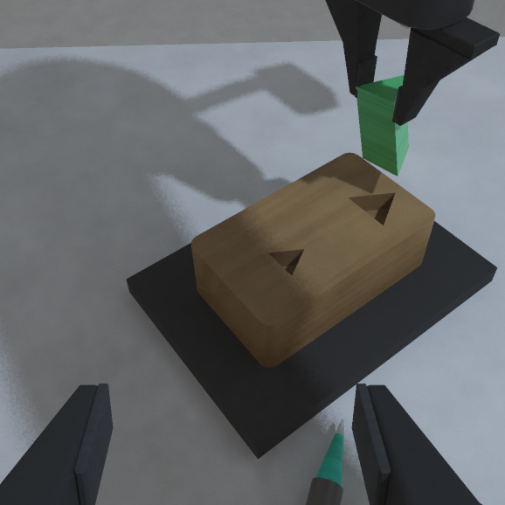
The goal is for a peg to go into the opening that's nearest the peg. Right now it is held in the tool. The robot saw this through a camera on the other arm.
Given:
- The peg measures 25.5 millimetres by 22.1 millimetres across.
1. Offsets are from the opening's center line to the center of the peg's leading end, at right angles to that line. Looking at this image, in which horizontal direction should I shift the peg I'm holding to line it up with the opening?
To the left.

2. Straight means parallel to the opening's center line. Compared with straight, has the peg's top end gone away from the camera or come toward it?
Away

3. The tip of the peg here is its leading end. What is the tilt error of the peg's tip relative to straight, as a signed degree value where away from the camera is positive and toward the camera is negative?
-3°

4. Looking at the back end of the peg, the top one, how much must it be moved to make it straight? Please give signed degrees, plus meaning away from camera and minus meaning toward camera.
-3°

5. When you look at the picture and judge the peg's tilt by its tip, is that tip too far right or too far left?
The tip is too far right.

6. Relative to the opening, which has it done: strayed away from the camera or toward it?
away

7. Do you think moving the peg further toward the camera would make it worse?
No

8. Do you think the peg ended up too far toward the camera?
No
